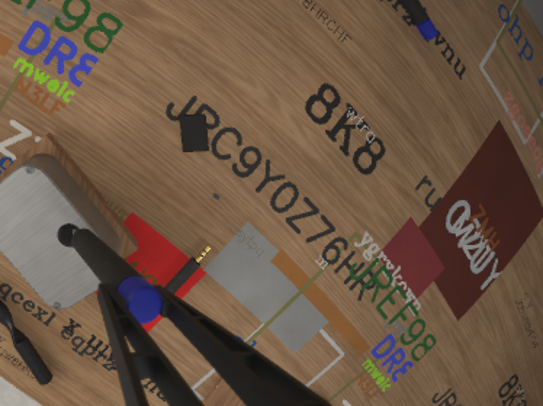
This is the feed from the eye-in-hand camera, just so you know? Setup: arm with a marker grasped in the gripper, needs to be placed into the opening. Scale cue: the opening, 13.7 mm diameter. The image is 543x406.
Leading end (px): (74, 231)
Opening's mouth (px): (69, 235)
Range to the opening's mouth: 25.1 cm
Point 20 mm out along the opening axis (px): (63, 248)
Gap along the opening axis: 1.6 mm
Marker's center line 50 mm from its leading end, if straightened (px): (58, 267)
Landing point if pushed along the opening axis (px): (74, 230)
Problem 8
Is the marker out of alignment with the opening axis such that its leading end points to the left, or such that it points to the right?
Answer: Left
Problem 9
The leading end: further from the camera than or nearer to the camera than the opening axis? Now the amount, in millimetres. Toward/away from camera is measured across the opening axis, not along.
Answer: Nearer, 4.1 mm
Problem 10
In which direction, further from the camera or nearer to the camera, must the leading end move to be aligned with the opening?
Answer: Further
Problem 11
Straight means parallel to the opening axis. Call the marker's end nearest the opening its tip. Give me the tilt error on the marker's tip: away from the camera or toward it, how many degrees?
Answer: Away from the camera, 15°
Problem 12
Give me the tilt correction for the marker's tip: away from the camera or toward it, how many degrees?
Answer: Toward the camera, 15°
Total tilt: 20°
